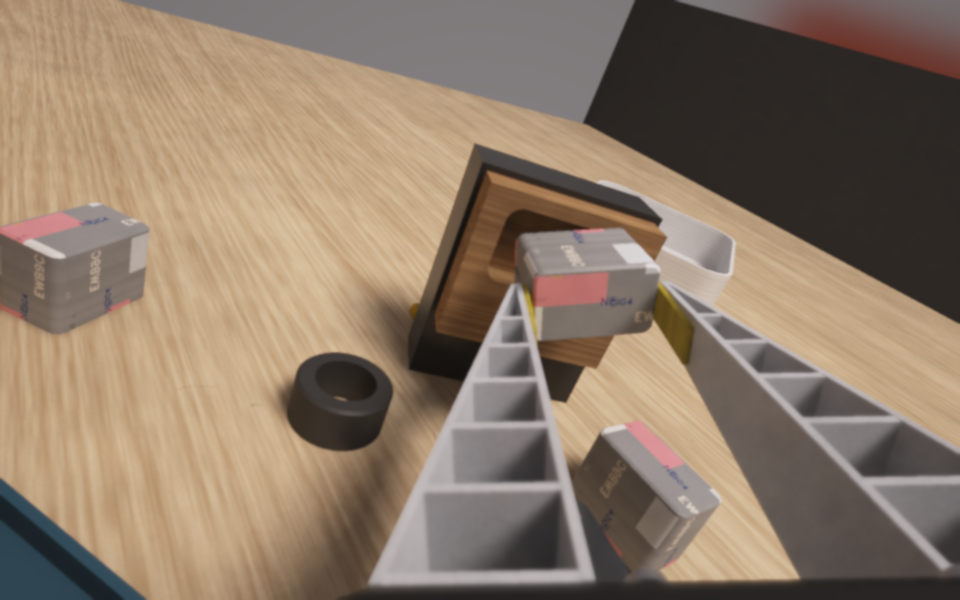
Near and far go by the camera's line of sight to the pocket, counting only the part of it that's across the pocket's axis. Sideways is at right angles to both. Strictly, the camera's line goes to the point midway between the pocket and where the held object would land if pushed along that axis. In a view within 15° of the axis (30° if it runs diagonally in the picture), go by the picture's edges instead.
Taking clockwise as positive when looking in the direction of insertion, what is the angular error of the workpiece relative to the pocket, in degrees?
-20°
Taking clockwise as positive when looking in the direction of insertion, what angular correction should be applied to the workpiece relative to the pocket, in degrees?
20°
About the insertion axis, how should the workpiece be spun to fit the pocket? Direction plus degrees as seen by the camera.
CW 20°
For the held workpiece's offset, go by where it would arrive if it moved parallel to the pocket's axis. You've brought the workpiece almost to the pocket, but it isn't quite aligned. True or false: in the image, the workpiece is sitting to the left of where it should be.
False
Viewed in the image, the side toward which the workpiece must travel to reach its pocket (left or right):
Left
